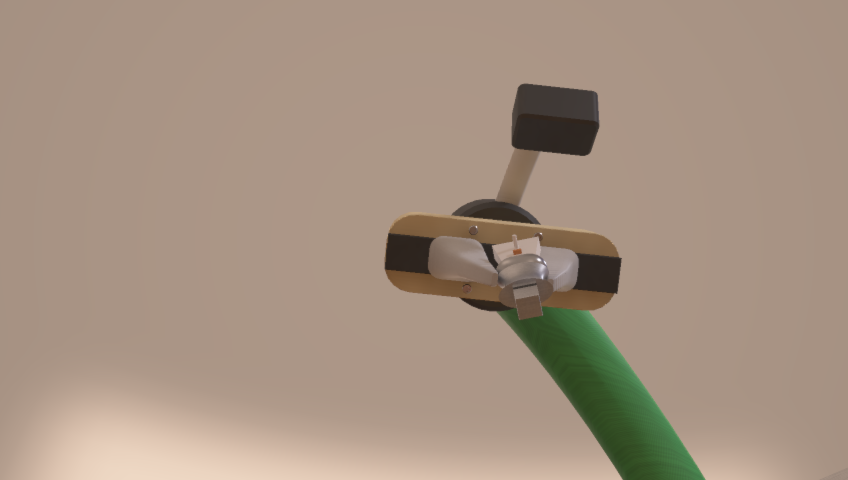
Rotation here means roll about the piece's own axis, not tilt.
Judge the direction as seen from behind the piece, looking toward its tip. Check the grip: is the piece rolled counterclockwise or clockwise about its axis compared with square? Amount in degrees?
Clockwise, 19°
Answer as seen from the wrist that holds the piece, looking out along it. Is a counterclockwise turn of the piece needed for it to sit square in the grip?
Yes
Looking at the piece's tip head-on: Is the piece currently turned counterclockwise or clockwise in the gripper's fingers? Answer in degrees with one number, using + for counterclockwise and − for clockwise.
19
